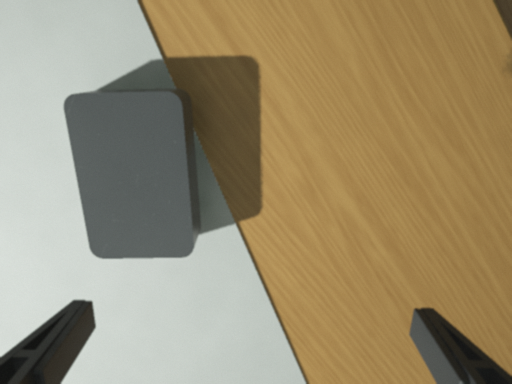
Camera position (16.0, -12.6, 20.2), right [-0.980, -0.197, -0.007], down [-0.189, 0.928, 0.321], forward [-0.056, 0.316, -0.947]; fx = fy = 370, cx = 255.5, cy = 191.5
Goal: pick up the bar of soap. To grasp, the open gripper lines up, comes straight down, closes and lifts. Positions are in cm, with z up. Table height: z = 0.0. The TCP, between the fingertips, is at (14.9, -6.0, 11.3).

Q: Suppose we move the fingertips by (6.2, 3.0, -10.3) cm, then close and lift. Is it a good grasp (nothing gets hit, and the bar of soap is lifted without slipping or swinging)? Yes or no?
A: Yes

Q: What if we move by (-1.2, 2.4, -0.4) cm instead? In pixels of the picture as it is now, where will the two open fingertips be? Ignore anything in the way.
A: (135, 373) and (418, 380)
